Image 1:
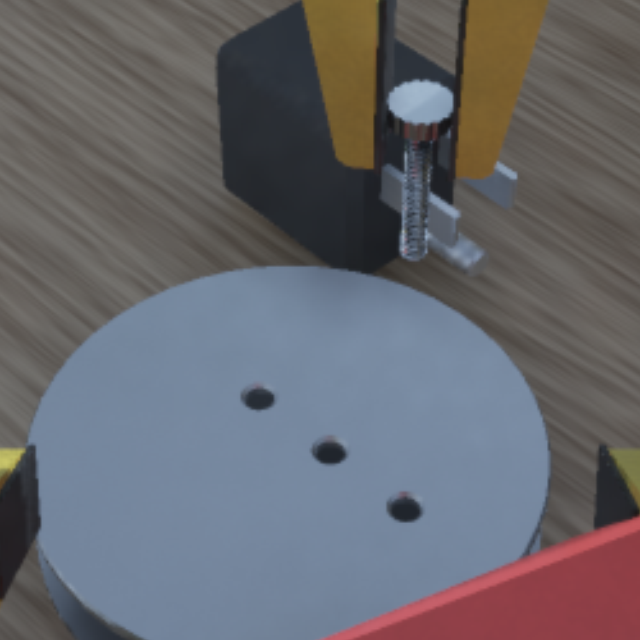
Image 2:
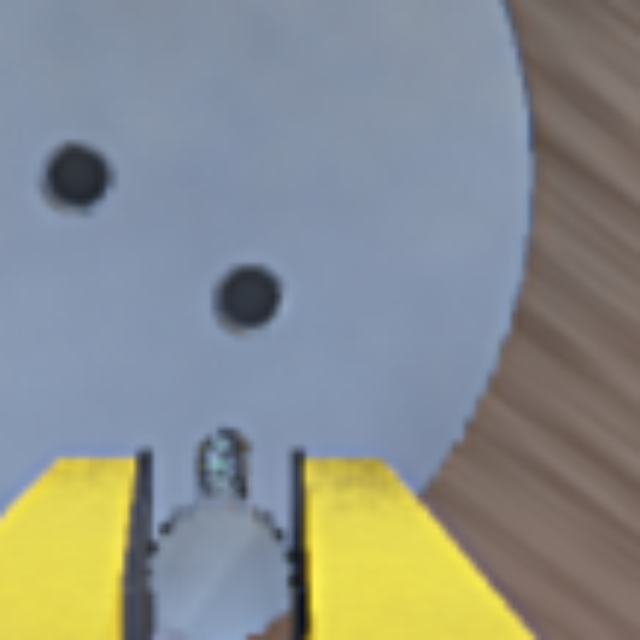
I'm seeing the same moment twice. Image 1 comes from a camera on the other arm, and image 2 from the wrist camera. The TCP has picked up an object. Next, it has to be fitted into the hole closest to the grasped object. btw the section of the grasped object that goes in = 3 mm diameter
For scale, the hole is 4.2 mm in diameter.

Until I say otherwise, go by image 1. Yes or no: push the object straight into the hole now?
No. Move the object 0.001 m to the right and 0.003 m nearer to the camera. Then push it straight in.
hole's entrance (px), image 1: (405, 506)
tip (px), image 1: (413, 252)
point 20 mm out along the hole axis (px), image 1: (411, 408)
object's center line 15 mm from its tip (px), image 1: (418, 148)
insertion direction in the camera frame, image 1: [0.00, 0.61, 0.79]
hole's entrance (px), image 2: (249, 301)
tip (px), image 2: (224, 451)
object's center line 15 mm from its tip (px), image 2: (221, 537)
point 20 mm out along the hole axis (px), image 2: (247, 383)
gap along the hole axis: 0.044 m
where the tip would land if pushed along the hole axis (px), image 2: (232, 260)
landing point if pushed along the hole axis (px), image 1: (399, 489)
